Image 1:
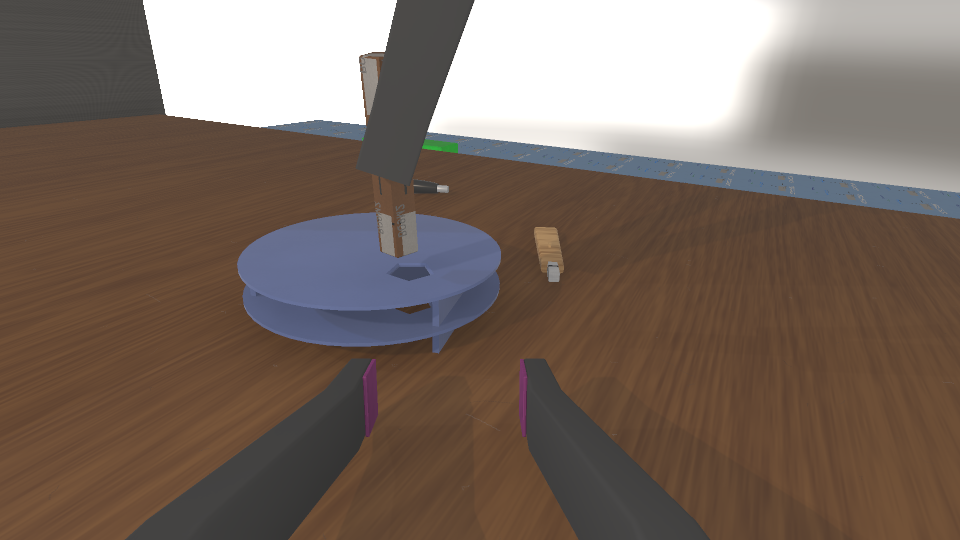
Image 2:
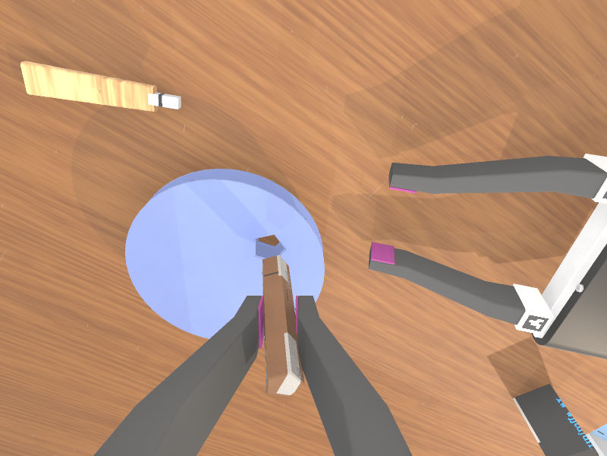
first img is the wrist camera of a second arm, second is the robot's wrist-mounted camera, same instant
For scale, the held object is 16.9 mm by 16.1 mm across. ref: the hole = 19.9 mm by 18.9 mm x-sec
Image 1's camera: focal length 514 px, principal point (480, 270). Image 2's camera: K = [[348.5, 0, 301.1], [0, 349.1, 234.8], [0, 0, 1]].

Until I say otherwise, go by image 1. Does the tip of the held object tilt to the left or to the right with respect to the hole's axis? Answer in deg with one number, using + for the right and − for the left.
3
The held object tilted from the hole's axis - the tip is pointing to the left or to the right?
right
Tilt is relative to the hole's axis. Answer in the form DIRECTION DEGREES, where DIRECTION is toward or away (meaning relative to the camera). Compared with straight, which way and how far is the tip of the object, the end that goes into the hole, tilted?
away 6
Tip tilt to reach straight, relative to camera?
6° toward the camera.
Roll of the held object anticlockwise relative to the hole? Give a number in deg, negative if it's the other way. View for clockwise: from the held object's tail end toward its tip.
-1
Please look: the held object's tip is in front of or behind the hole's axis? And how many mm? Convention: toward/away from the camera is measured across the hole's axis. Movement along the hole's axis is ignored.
4 mm in front
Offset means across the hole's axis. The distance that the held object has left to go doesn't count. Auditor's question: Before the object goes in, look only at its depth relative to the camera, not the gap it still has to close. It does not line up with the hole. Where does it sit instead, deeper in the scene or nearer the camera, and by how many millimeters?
Nearer the camera, 4 mm
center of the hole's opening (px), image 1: (410, 270)
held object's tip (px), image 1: (400, 249)
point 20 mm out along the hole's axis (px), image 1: (409, 230)
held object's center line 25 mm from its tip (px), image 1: (395, 197)
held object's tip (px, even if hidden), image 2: (274, 265)
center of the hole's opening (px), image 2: (268, 248)
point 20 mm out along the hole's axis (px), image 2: (265, 266)
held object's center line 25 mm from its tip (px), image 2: (276, 293)
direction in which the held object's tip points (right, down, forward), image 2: [-0.11, -0.54, 0.83]
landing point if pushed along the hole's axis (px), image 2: (275, 254)
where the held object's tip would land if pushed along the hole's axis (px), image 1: (400, 274)
